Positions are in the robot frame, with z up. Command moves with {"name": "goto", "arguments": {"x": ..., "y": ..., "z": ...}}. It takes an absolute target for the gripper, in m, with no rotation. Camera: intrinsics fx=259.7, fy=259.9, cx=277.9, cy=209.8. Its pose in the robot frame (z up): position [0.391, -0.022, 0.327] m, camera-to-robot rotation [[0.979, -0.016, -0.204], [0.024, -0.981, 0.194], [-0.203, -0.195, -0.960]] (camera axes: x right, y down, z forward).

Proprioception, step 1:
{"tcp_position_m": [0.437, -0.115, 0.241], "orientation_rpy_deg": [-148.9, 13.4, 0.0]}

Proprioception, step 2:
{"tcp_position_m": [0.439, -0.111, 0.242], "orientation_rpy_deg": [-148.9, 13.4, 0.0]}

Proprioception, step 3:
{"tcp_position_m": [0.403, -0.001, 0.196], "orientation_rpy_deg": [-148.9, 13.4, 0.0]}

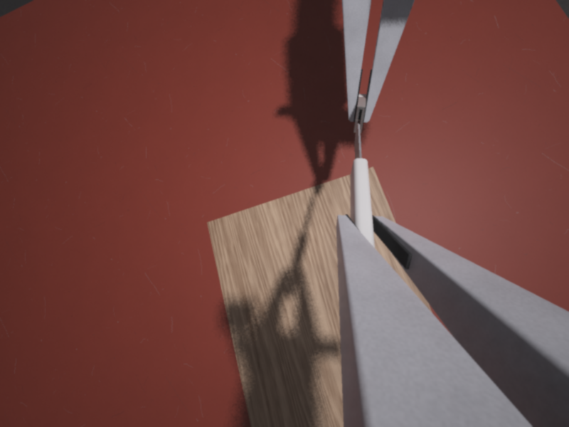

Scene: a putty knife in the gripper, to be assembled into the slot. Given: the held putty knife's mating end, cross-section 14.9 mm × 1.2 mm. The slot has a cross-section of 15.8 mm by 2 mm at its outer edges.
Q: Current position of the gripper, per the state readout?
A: [0.403, -0.001, 0.196]
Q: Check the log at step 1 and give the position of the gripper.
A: [0.437, -0.115, 0.241]
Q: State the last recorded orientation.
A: [-148.9, 13.4, 0.0]
